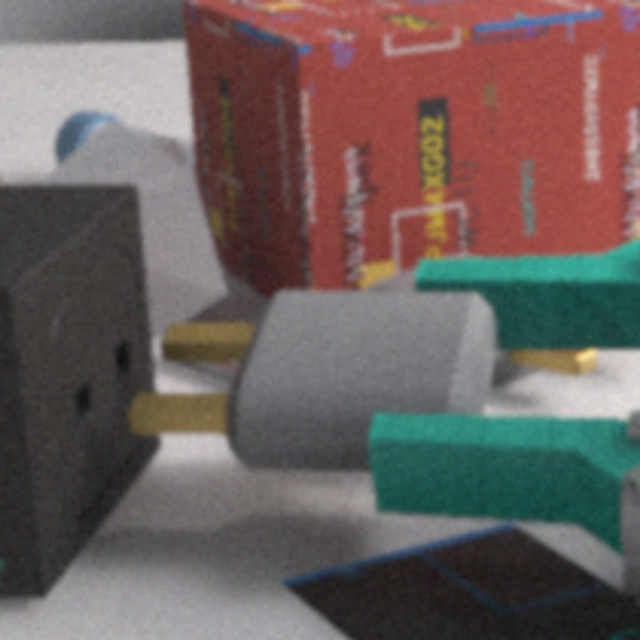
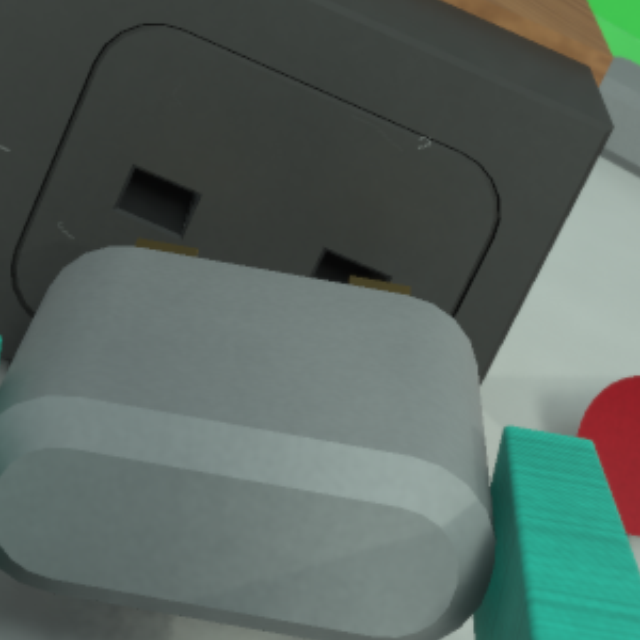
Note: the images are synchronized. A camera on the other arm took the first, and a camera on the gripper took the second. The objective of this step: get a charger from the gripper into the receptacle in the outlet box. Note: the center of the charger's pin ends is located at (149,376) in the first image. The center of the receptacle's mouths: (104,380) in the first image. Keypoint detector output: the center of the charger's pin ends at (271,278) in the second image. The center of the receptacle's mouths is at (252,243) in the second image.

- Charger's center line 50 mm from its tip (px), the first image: (438,380)
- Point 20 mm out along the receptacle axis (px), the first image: (217,381)
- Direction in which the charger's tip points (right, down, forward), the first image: [-0.98, -0.02, 0.20]
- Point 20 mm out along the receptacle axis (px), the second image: (237,311)
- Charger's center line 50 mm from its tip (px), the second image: (232,498)
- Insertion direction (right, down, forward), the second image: [0.06, -0.30, 0.95]
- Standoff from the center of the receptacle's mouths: 7 mm
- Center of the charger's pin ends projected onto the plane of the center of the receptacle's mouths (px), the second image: (275,255)
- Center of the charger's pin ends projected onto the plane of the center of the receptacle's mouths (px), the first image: (109,376)
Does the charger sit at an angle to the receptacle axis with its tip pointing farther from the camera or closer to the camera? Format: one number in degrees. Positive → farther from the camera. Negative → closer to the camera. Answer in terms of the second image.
0
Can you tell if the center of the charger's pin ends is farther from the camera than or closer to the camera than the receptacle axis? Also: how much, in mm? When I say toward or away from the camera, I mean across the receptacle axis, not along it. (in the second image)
Farther, 1 mm
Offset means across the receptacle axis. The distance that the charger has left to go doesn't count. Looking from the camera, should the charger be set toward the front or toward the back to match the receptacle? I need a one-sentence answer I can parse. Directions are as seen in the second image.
It should be set toward the front.
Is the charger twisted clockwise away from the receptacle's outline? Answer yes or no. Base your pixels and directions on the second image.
No
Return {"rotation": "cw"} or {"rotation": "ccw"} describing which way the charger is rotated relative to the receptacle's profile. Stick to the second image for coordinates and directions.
{"rotation": "ccw"}
